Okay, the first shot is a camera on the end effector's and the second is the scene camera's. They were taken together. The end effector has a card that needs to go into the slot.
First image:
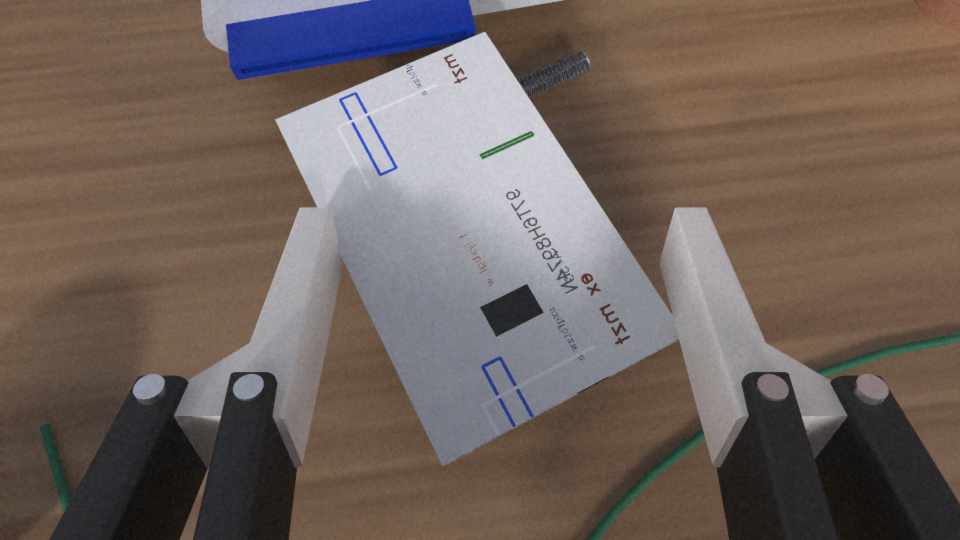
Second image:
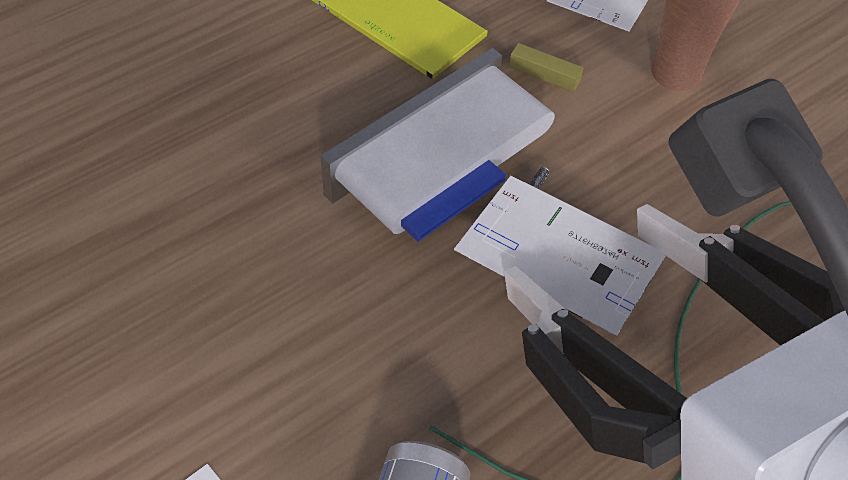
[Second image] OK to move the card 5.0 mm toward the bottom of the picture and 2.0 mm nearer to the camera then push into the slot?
Not yet. Tilt the card's rear end 14° toward the bottom of the picture and 7° nearer to the camera, pivoting on its leading end. Then make that move, and guide it straight in.
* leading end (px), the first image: (383, 75)
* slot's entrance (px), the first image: (355, 51)
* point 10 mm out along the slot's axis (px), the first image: (362, 85)
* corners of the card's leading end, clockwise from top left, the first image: (280, 116), (479, 33), (479, 35), (281, 118)
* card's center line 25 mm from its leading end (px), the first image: (429, 156)
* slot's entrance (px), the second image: (462, 207)
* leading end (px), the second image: (482, 211)
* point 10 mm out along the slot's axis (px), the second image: (476, 219)
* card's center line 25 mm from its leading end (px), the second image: (527, 234)
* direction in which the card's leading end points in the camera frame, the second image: [-0.84, -0.45, 0.29]
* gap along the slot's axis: 8.6 mm
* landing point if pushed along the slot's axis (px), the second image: (470, 200)
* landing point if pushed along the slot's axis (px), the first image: (377, 46)
